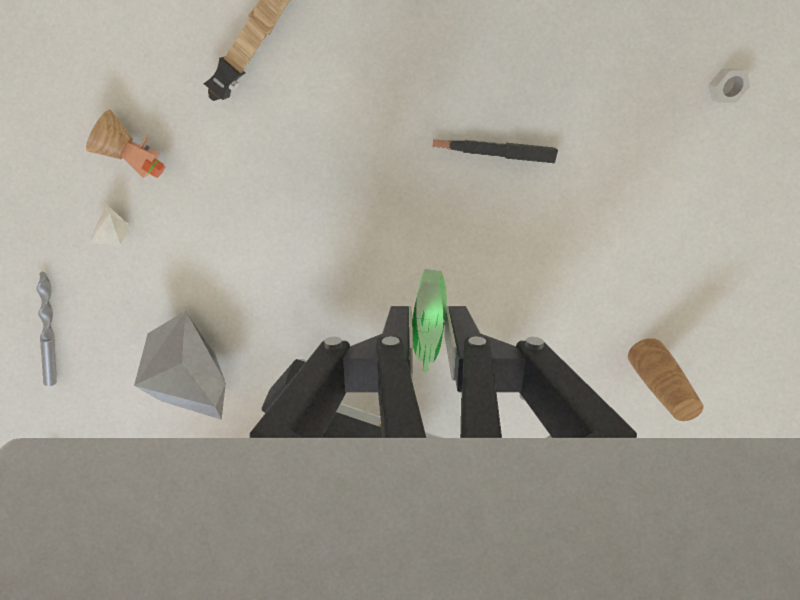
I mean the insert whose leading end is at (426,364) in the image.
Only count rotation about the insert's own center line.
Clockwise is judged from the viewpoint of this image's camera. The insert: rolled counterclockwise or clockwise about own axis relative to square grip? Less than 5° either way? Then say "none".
clockwise

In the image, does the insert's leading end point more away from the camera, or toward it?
away

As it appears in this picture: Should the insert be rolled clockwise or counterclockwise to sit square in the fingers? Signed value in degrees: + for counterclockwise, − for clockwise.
10

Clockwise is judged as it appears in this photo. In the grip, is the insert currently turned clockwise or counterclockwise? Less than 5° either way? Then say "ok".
clockwise
